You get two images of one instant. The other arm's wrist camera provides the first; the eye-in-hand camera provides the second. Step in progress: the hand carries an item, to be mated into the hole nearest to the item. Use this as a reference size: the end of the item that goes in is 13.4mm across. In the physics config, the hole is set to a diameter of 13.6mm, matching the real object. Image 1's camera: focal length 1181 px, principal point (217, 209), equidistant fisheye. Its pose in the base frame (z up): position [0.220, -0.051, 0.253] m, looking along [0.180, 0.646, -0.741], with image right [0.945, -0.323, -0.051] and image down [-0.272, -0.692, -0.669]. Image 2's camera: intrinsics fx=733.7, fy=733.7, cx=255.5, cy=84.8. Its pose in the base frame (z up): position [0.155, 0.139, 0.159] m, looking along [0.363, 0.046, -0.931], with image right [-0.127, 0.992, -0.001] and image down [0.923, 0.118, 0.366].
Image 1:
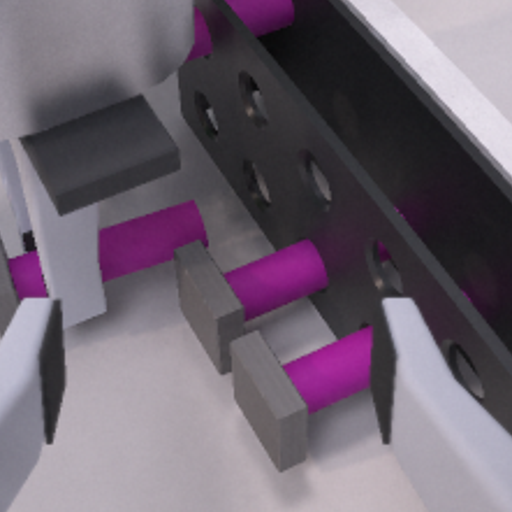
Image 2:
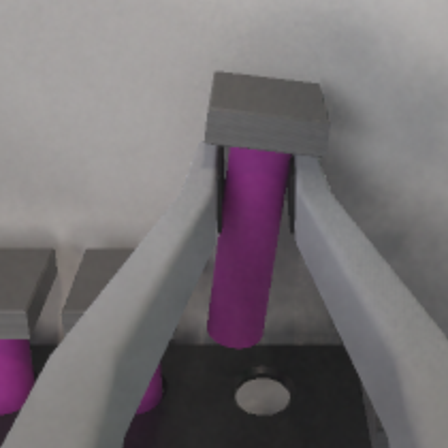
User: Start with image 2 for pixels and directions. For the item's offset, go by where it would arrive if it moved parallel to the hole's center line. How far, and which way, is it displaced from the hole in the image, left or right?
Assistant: 6.6 mm left

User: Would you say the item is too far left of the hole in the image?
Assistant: Yes

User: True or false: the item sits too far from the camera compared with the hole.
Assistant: False

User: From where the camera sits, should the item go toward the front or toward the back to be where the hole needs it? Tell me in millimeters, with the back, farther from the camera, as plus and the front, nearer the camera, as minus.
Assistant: +1.7 mm

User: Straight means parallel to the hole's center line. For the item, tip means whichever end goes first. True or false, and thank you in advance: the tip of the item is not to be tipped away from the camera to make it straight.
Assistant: False

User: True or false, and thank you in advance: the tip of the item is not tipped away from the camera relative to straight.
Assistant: True
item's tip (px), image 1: (200, 223)
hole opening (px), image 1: (256, 185)
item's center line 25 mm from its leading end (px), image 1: (109, 253)
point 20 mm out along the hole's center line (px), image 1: (189, 212)
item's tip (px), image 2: (235, 329)
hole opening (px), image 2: (262, 389)
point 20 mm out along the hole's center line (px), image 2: (262, 323)
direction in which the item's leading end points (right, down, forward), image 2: [-0.13, 0.94, 0.32]
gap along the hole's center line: 19.9 mm
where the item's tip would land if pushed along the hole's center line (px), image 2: (235, 395)
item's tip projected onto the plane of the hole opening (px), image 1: (267, 196)
